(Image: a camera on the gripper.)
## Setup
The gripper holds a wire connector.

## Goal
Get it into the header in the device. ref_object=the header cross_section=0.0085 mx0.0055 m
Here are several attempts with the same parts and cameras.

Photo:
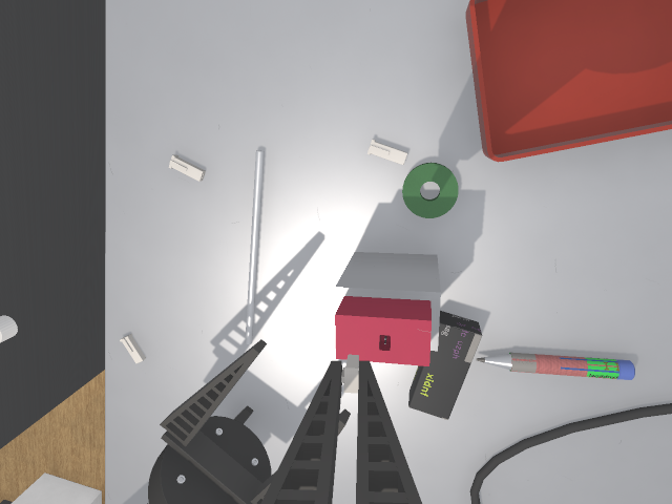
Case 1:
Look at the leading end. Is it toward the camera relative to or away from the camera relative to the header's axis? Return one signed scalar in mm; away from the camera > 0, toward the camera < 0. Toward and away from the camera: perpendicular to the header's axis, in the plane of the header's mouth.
-2.1

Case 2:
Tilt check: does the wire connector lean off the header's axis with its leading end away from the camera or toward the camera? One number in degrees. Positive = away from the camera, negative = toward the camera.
17.2

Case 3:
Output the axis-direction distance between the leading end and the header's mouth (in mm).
29.6 mm

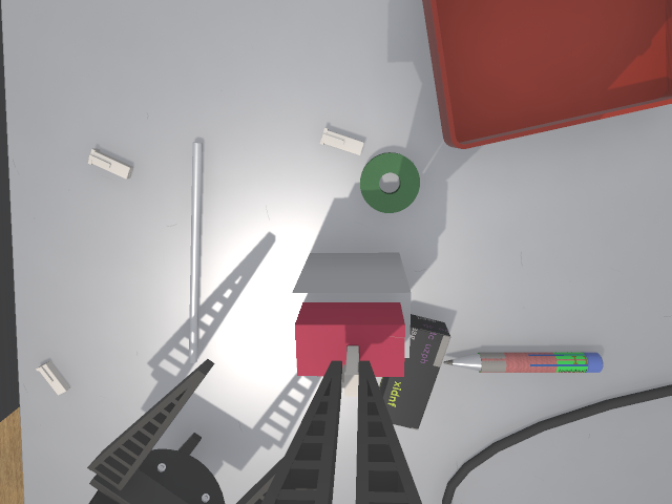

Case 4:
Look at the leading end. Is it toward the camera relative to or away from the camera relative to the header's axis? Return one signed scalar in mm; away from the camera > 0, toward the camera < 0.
0.0

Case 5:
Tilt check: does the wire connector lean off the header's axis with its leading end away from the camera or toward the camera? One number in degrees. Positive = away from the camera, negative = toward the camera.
0.0

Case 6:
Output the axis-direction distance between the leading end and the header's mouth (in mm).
0.1 mm

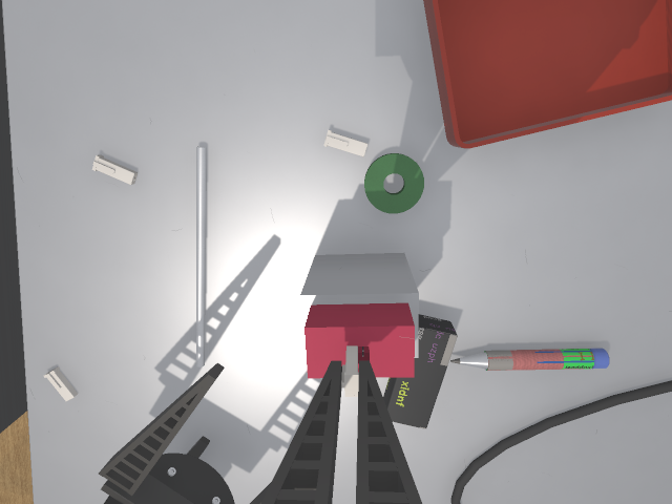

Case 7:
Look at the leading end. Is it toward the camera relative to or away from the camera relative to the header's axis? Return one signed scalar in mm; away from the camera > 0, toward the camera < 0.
-1.1

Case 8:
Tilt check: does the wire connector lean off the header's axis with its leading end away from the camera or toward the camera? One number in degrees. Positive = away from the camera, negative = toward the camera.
-0.2

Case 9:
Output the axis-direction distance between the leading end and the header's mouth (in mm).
0.9 mm

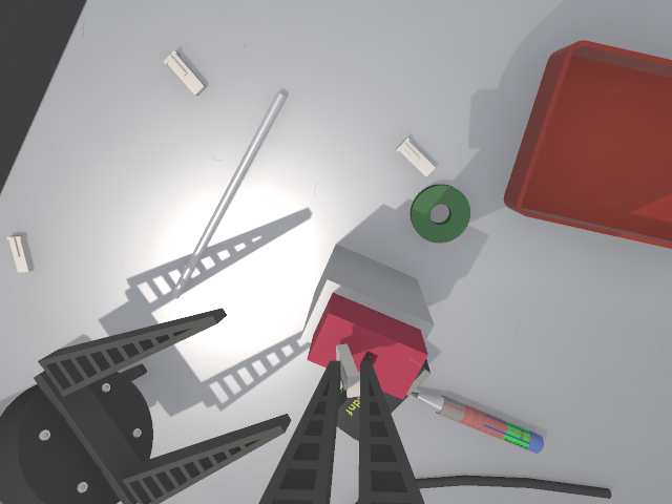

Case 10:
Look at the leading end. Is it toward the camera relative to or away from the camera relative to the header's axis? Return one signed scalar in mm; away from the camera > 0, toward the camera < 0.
-5.1

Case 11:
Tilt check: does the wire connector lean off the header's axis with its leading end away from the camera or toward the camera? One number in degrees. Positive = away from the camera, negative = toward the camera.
-3.6

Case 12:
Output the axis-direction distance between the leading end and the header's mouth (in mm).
2.5 mm
